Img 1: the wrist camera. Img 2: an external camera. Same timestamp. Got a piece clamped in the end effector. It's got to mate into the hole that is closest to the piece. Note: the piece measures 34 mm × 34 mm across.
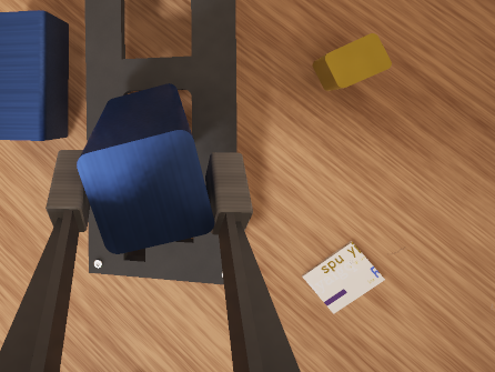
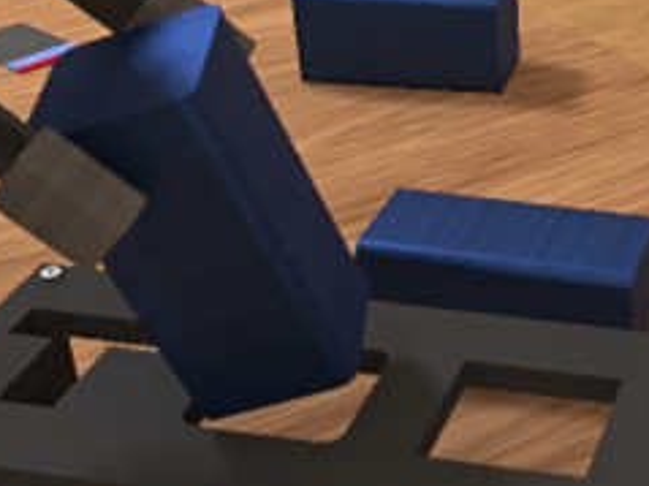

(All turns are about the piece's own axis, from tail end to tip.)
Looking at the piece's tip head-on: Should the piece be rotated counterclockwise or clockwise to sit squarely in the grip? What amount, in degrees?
counterclockwise, 16°

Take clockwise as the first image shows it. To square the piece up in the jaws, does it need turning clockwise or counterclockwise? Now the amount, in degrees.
clockwise, 16°

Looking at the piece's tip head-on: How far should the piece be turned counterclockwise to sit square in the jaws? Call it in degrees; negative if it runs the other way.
+16

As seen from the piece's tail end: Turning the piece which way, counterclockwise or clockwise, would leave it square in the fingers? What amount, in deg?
clockwise, 16°
